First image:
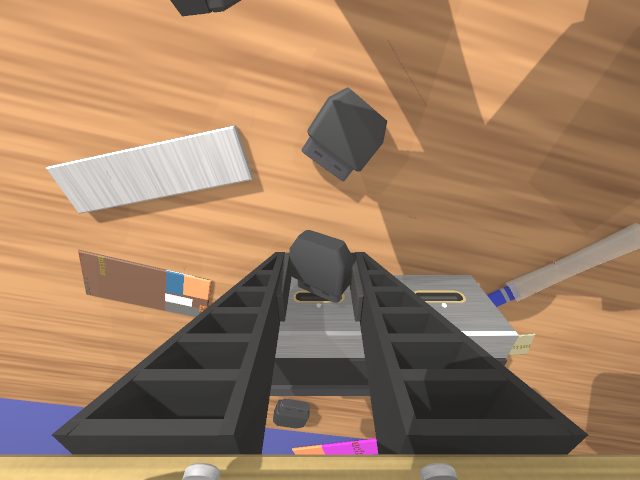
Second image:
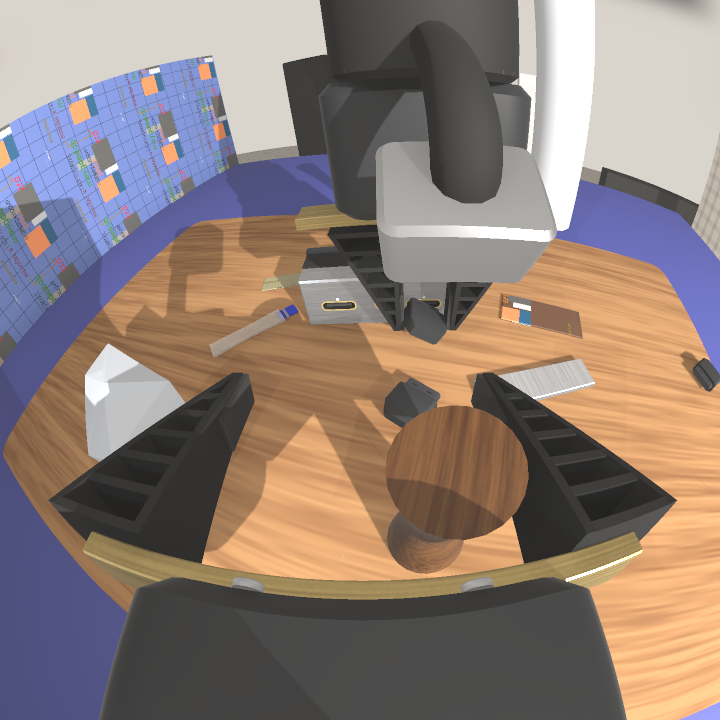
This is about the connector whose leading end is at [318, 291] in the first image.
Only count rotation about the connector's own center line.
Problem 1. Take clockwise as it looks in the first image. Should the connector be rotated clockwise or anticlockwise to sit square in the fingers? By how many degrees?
Anticlockwise, 30°

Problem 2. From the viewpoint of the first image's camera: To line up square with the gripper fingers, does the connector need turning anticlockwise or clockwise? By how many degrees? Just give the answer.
Anticlockwise, 30°

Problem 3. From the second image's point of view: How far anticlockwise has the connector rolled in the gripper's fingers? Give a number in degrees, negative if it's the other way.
-30

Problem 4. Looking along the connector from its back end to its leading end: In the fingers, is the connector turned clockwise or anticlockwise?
Clockwise
